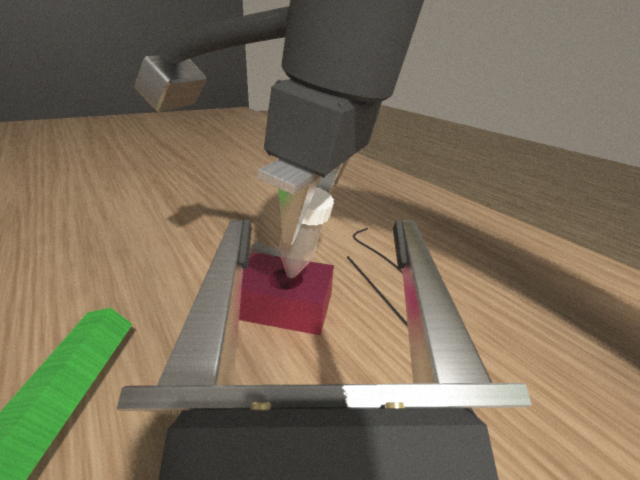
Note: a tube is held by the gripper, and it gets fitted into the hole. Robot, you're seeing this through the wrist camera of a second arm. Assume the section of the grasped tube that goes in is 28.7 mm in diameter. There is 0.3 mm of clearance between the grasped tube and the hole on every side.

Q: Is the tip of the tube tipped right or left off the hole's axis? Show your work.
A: Tip at (291, 274)
50 mm back along its center line: (302, 227)
If it were straight, that would be at (291, 223)
The difference has a component of 10.6 px right
At about 1.31 px/mm, that's 10.6 / 1.31 = 8.1 mm
Its rear end leans asin(8.1 / 50) = 9° that way, so its tip points left
Final answer: left
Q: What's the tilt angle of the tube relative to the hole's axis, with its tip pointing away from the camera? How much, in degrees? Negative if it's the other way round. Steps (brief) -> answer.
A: If it were straight, the tube would be seen about 52° from end-on
It's seen about 47° from end-on
Its rear end leans 52 - 47 = 5° closer to the camera, so its tip points farther from the camera
Final answer: 5
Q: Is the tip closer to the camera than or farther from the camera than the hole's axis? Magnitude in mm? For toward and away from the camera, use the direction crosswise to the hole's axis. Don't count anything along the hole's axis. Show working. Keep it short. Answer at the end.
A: Tip at (291, 274), hole at (286, 278)
Gap along the axis ≈ 6.7 mm
Pushed straight in, it lands at (291, 281)
Its miss has a component of 2.5 px closer to the camera
Scale that way ≈ 0.73 px/mm
Offset = 2.5 / 0.73 = 3.4 mm
Final answer: closer, 3.4 mm
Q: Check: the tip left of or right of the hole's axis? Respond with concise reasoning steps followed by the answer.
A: Tip at (291, 274), hole at (286, 278)
Gap along the axis ≈ 6.7 mm
Pushed straight in, it lands at (291, 281)
Its miss has a component of 5.1 px right
Scale that way ≈ 1.16 px/mm
Offset = 5.1 / 1.16 = 4.4 mm
Final answer: right
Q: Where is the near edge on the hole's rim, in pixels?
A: (285, 289)
